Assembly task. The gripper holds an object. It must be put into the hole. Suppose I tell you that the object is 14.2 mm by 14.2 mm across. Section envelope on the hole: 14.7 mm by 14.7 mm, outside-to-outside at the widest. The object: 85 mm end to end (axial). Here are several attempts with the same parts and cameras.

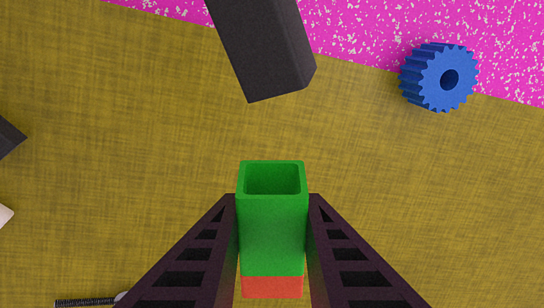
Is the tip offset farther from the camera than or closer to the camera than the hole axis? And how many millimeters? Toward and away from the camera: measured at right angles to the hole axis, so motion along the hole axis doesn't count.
closer, 0.8 mm

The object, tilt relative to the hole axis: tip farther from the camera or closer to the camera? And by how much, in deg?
closer, 3°

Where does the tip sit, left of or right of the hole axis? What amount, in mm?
right, 2.6 mm

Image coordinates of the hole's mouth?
(271,177)

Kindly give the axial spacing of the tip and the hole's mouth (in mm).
26.0 mm

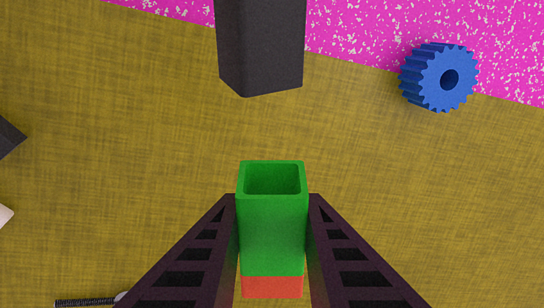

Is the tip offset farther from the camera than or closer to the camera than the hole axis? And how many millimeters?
closer, 3.9 mm

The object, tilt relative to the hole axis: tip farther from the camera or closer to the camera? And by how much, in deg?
farther, 2°

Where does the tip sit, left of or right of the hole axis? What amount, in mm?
left, 2.7 mm

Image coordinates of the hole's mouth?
(271,177)

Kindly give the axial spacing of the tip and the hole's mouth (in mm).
27.8 mm

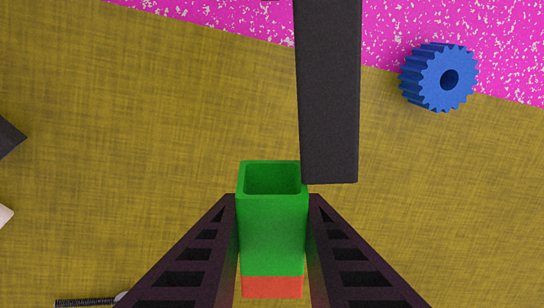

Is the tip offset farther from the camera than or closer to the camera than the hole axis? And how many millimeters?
farther, 2.4 mm

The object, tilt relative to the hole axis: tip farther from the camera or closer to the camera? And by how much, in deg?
closer, 6°

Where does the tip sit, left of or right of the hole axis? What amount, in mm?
right, 14.6 mm

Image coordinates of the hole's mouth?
(271,177)

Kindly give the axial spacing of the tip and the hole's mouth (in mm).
1.4 mm

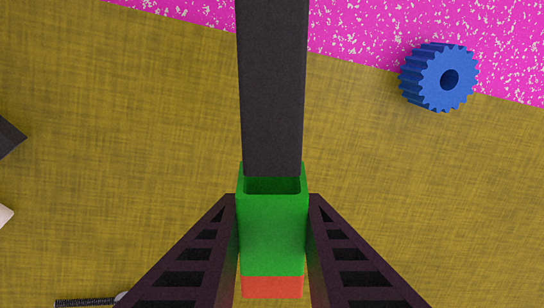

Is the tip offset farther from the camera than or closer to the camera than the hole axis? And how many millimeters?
0.0 mm

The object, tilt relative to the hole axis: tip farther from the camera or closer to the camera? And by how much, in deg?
0°

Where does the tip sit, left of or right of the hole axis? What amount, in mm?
0.0 mm

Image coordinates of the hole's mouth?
(271,177)

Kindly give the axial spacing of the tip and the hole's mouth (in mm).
5.2 mm

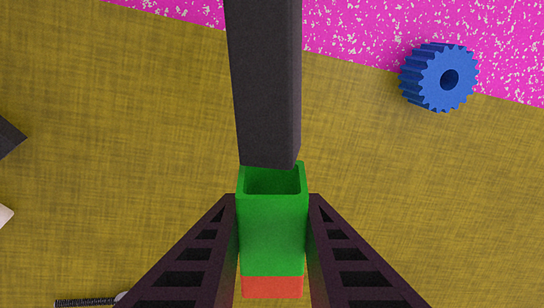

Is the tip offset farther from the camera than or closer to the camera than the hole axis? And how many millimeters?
farther, 4.3 mm

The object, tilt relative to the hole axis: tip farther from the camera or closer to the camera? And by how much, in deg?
farther, 2°

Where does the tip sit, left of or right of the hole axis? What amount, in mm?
left, 0.1 mm

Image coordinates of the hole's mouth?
(271,177)

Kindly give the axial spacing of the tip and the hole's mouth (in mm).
5.0 mm

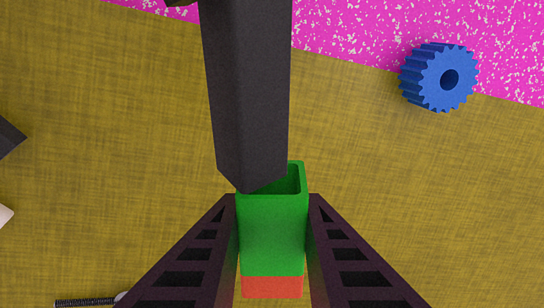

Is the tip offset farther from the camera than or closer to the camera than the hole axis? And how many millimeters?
farther, 0.6 mm

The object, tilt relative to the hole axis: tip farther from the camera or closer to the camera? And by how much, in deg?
farther, 6°

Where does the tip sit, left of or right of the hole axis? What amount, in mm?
left, 5.3 mm

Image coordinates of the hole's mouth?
(271,177)

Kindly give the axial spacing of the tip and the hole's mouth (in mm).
2.1 mm

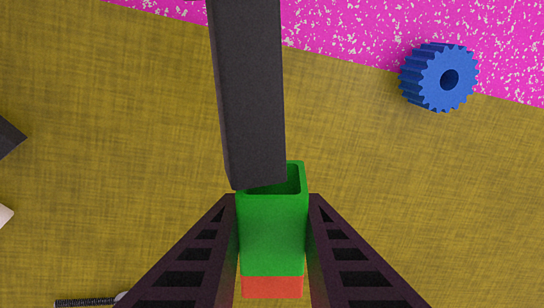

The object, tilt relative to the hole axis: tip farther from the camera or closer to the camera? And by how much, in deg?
closer, 7°

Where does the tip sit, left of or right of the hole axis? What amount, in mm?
left, 4.6 mm

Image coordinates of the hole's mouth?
(271,177)

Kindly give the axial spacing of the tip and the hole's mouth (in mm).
1.2 mm

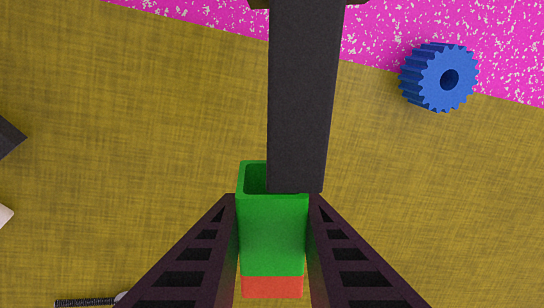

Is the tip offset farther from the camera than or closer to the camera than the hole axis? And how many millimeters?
0.0 mm

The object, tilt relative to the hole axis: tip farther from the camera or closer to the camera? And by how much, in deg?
farther, 2°

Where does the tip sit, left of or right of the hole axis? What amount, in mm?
right, 5.6 mm

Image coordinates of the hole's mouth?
(271,177)

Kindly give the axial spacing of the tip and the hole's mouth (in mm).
0.7 mm
